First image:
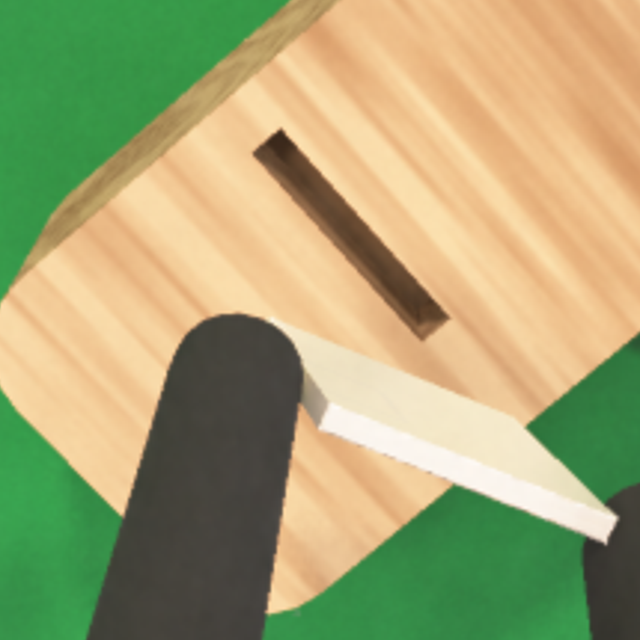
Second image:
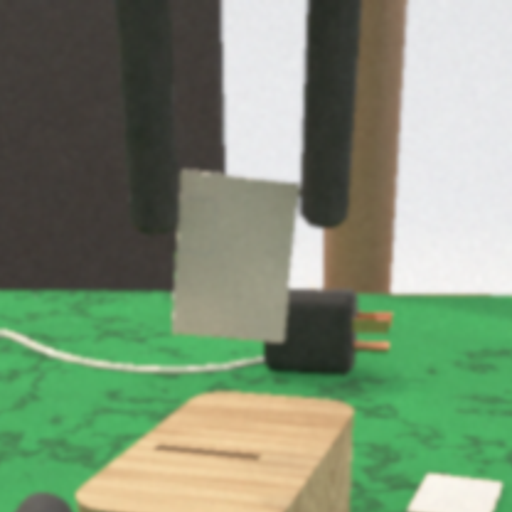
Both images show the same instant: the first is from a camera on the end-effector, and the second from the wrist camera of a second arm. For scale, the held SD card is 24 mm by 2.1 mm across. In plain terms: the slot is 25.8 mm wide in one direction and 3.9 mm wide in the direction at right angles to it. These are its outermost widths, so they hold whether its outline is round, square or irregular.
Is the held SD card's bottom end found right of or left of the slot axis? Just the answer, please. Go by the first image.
Right

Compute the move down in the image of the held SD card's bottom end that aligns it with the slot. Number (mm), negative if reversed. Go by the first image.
-7

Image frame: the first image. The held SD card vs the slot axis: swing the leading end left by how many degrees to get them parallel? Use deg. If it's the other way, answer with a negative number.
-9

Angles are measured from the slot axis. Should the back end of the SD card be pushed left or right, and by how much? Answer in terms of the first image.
Left, 9°

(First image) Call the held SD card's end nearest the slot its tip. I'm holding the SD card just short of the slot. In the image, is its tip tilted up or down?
Down

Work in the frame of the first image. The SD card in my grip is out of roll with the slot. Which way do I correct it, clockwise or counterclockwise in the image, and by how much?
Clockwise, by 24°.

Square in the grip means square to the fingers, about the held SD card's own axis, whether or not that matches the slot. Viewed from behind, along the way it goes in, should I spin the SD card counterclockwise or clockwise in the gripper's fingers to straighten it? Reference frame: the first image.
counterclockwise
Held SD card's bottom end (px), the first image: (387, 377)
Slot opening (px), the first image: (352, 237)
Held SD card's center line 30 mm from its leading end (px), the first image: (465, 468)
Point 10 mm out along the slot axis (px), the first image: (354, 260)
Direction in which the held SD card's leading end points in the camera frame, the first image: [-0.22, -0.22, 0.95]
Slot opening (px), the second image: (207, 452)
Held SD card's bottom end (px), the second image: (227, 337)
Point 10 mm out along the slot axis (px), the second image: (205, 410)
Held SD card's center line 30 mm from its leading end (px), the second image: (240, 187)
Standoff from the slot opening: 27 mm
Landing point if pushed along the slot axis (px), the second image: (230, 458)
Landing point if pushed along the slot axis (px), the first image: (378, 300)

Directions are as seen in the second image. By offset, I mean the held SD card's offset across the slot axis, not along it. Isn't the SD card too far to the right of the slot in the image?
Yes

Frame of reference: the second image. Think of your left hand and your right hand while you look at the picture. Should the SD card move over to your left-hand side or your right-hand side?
It should move over to the left-hand side.
